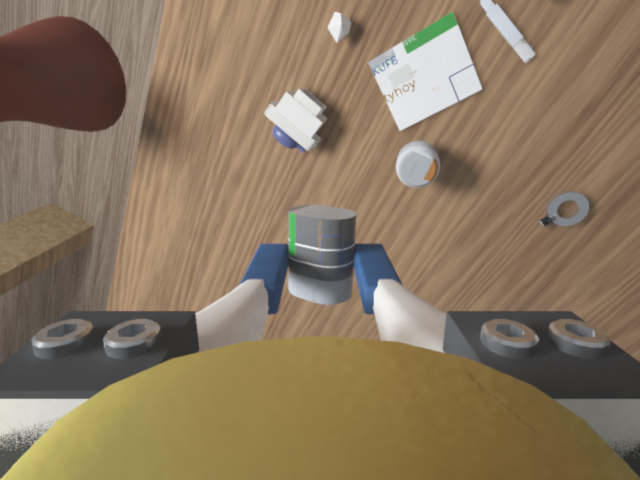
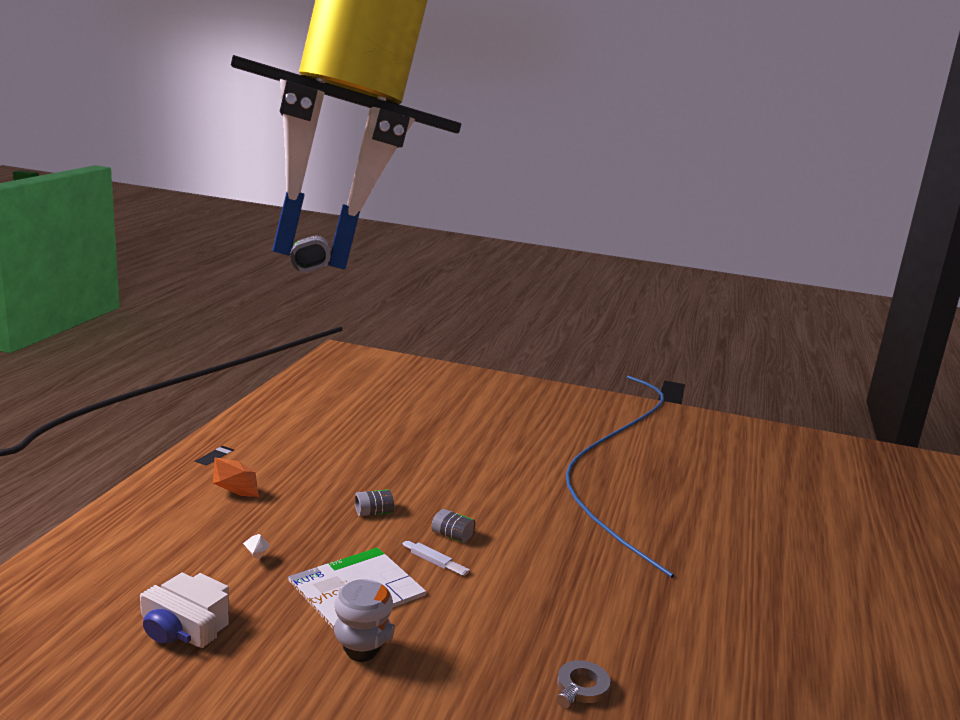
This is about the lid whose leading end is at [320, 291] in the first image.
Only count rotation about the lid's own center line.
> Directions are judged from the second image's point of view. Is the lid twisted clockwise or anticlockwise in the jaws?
Anticlockwise
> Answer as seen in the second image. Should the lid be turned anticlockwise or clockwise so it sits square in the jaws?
Clockwise
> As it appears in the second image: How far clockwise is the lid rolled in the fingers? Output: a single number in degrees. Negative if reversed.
-31
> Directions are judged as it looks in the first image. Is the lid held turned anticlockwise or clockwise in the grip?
Clockwise
